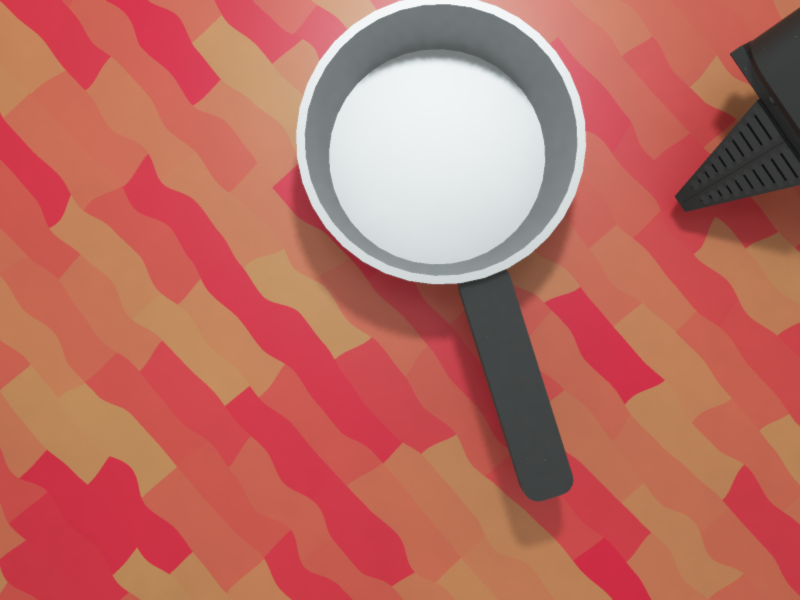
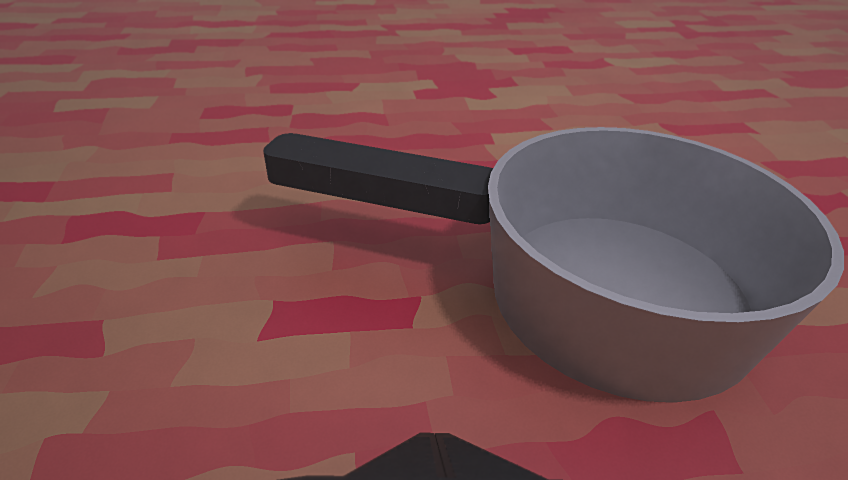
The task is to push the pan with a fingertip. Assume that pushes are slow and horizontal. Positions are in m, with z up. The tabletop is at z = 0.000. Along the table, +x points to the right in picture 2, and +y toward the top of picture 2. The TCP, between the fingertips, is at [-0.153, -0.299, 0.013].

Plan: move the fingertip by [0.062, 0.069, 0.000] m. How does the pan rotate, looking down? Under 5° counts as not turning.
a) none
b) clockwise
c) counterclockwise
a

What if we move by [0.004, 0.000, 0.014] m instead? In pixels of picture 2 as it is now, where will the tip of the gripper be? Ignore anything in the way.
[452, 420]
